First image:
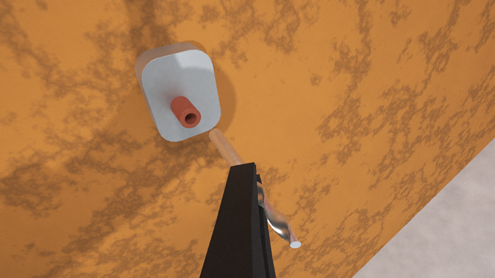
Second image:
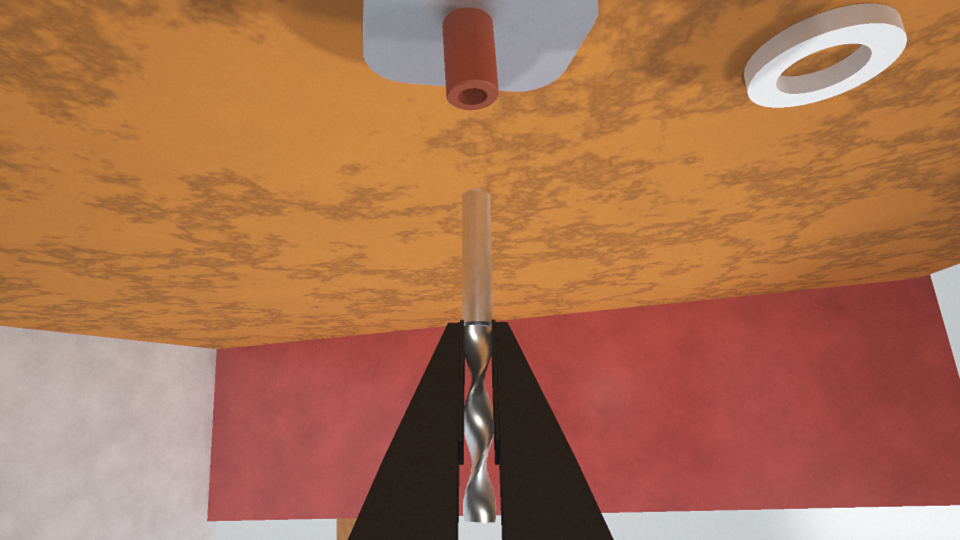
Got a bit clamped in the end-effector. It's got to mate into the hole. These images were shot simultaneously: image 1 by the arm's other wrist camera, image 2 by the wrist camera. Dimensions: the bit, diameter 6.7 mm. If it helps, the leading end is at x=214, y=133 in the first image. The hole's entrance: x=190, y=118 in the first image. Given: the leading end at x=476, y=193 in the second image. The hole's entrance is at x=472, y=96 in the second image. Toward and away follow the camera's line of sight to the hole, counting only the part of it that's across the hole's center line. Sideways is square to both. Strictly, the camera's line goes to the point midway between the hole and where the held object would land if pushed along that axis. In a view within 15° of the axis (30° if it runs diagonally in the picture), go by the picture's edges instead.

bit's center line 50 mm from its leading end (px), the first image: x=263, y=201
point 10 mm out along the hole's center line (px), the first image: x=196, y=126
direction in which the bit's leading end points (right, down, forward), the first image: [-0.47, -0.54, 0.70]
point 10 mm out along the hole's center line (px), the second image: x=475, y=134
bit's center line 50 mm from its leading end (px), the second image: x=478, y=413
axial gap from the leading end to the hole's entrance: 22.7 mm
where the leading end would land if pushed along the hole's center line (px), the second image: x=470, y=108
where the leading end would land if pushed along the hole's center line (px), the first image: x=198, y=115
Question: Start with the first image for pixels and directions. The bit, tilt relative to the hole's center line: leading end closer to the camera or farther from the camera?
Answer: closer
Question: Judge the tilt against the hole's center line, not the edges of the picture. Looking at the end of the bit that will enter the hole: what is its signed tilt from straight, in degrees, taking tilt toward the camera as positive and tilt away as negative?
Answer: 3°
